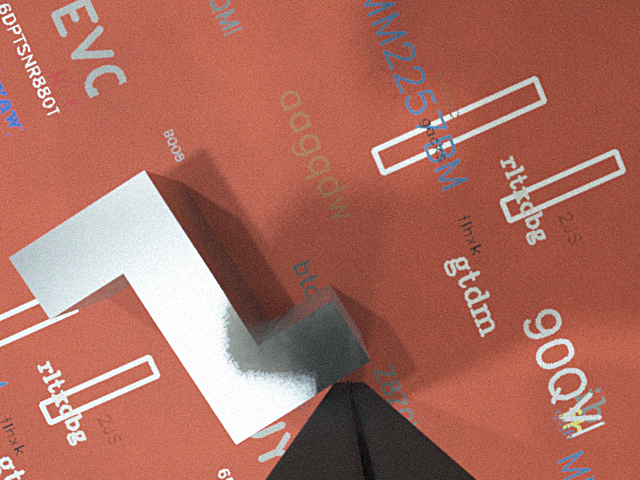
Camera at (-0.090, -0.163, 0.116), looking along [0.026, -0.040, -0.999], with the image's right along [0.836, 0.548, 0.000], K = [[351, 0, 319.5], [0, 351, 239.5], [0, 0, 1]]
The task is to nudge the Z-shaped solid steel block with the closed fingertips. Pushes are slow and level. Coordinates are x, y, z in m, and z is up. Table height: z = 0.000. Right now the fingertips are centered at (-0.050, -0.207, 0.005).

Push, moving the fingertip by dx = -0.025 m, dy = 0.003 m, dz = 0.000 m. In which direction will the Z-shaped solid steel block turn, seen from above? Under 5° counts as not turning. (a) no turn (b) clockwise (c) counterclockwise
a
